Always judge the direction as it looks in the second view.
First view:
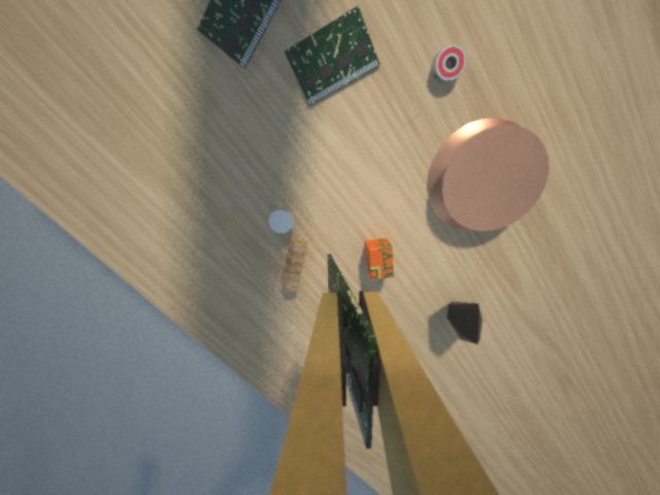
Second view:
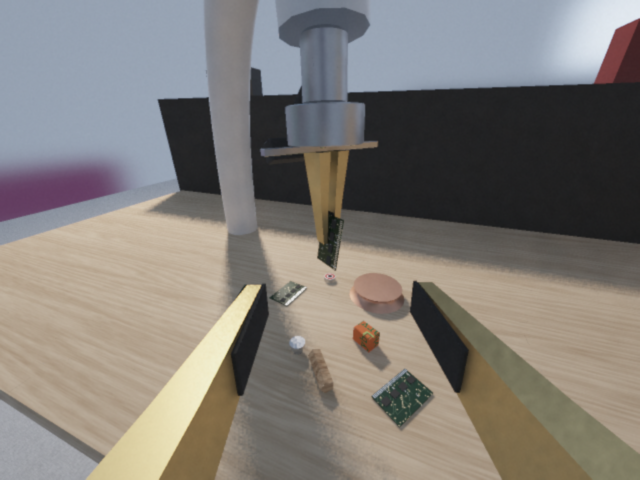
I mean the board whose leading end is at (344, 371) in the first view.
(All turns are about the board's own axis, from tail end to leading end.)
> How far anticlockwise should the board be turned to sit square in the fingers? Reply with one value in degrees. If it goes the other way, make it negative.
11
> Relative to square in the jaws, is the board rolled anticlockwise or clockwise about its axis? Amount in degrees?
11° clockwise
